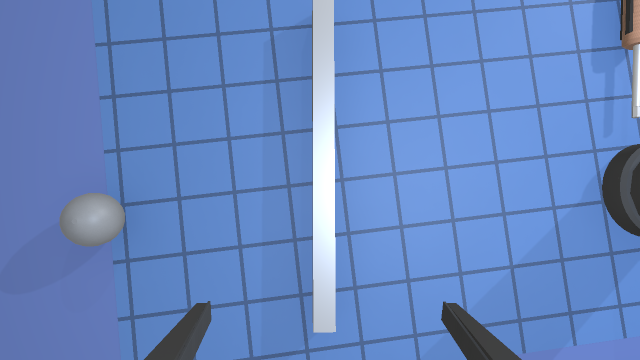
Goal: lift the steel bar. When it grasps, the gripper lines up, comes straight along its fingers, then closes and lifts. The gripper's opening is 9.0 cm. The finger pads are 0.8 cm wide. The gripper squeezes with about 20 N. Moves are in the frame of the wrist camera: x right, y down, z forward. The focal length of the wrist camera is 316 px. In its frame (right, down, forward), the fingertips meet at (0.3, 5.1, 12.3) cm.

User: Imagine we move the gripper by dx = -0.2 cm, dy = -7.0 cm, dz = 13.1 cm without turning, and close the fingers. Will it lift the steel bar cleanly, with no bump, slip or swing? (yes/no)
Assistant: no

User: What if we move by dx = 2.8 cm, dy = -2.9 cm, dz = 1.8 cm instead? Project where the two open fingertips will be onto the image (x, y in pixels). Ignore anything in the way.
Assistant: (289, 227) and (488, 230)

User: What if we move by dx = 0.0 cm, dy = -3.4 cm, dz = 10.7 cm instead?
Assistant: (262, 201) and (385, 203)

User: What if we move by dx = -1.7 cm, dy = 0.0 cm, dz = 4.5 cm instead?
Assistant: (207, 275) and (377, 276)

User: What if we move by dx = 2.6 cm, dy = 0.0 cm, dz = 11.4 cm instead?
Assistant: (299, 247) and (418, 248)
